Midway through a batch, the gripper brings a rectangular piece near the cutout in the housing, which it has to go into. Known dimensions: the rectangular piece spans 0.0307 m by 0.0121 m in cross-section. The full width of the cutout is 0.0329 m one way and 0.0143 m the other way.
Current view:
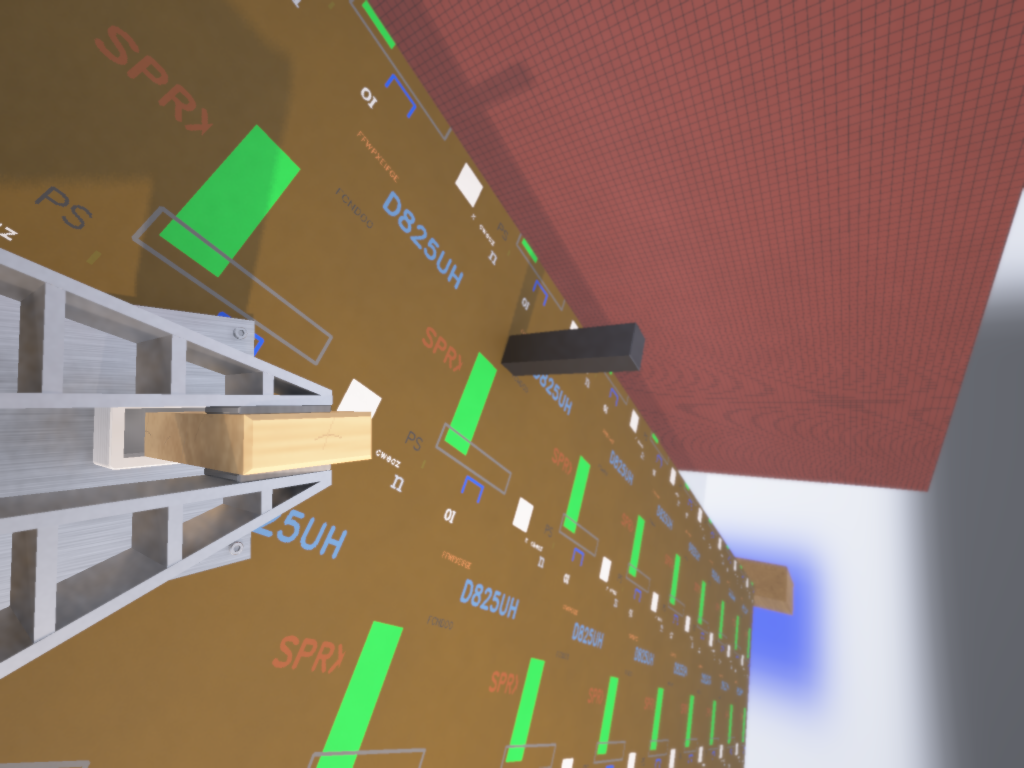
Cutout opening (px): (190, 430)
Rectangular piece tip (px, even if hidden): (205, 431)
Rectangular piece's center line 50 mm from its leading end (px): (292, 437)
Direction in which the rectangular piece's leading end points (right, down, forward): [-0.81, 0.03, 0.59]
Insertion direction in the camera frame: [-0.81, 0.02, 0.59]
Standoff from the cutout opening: 10.5 mm
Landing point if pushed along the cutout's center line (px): (192, 429)
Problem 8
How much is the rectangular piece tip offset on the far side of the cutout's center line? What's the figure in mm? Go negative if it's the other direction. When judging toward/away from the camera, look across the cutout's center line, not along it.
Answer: 0.5
